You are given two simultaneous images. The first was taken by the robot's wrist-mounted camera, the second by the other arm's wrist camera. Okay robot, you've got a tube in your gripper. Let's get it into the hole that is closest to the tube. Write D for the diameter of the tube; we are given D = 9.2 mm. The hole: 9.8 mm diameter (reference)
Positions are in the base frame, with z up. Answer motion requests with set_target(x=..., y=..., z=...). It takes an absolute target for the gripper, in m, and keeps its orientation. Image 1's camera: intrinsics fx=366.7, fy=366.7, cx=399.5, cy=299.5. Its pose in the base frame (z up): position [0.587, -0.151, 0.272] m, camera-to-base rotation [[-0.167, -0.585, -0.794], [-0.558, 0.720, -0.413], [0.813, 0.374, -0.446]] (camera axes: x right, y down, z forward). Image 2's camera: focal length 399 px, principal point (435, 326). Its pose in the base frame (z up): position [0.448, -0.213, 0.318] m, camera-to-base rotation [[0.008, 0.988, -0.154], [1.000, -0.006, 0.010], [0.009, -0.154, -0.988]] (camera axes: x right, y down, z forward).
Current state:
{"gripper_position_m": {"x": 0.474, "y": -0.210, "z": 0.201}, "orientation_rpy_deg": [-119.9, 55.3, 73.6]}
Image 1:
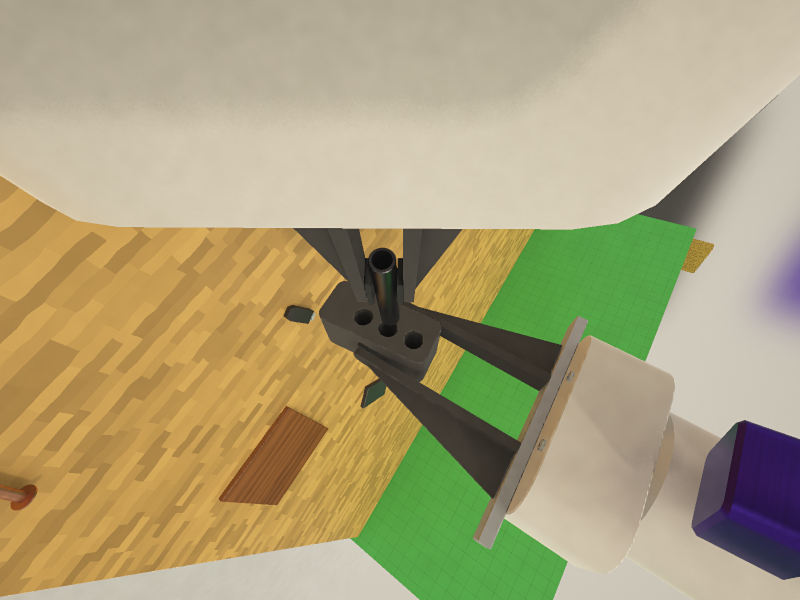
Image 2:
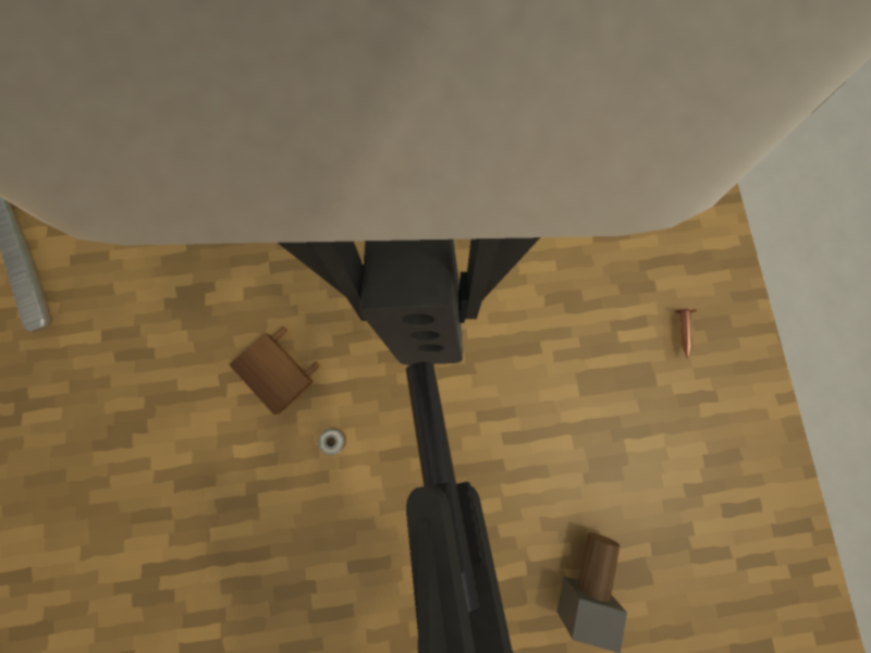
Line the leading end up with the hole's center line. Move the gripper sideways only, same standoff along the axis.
set_target(x=0.474, y=-0.208, z=0.200)
